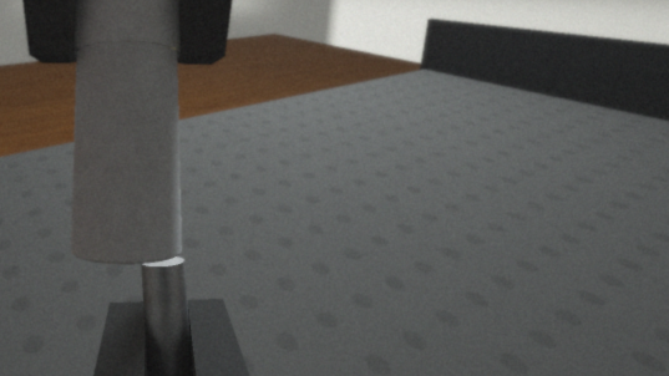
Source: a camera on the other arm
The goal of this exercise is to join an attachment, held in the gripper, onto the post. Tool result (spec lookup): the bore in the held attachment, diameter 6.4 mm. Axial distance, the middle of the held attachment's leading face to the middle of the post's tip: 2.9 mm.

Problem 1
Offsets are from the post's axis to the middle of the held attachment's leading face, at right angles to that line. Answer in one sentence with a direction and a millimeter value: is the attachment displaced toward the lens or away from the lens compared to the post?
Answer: It is displaced 6.9 mm toward the lens.
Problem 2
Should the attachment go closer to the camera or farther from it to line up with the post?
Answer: Farther
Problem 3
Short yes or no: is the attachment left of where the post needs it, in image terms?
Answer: Yes
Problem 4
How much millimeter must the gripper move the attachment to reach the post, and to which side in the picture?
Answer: 4.6 mm to the right
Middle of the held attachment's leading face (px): (126, 251)
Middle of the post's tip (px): (162, 261)
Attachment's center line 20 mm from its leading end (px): (127, 89)
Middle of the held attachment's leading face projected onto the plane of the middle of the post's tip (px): (127, 277)
